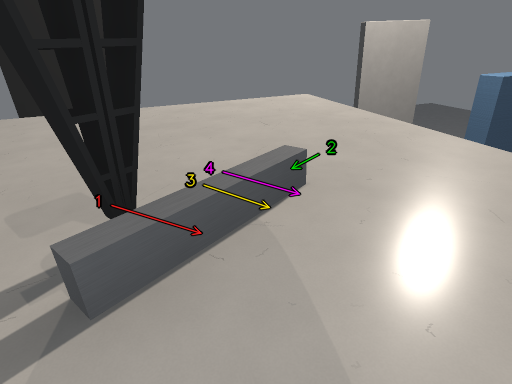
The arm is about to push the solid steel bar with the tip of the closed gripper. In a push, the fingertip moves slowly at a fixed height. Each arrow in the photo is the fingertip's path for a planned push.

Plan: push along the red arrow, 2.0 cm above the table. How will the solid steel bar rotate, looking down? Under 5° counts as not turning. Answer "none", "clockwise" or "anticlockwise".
anticlockwise
